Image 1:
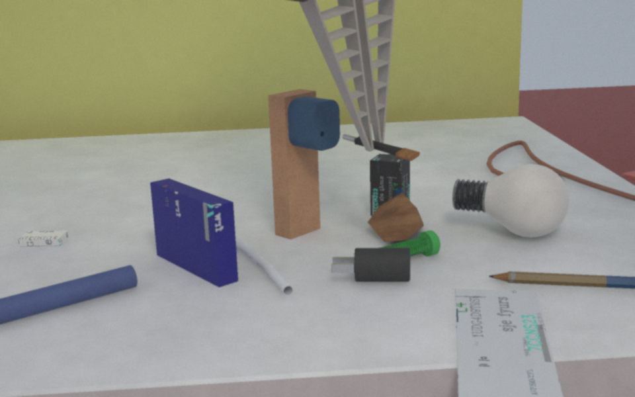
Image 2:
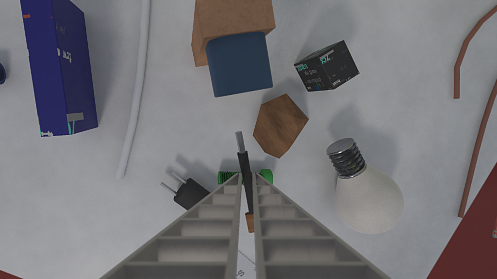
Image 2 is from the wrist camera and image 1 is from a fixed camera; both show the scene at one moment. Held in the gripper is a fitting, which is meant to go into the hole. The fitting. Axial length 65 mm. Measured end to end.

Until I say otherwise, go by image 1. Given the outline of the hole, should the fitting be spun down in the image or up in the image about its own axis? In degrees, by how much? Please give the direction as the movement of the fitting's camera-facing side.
Hard to tell from this view: somewhere between 51.0° up and 7.0° up. I'd look again from closer, or from another side.
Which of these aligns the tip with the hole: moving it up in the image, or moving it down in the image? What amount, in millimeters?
Down, 1 mm
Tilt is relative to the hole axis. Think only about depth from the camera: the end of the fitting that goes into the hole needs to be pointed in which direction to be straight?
Away from the camera
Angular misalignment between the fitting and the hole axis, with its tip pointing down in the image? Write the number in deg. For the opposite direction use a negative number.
-4.6
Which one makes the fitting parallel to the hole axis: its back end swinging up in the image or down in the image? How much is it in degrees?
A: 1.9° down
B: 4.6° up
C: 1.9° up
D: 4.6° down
B
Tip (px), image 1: (343,136)
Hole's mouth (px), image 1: (322,134)
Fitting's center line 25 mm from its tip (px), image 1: (370,143)
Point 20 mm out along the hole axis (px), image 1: (341,137)
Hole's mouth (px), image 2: (230,95)
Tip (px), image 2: (238,131)
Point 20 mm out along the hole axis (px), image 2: (236,129)
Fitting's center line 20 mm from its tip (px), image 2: (244,164)
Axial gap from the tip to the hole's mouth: 21 mm
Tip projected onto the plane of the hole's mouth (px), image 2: (231,94)
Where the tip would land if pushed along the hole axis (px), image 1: (322,132)
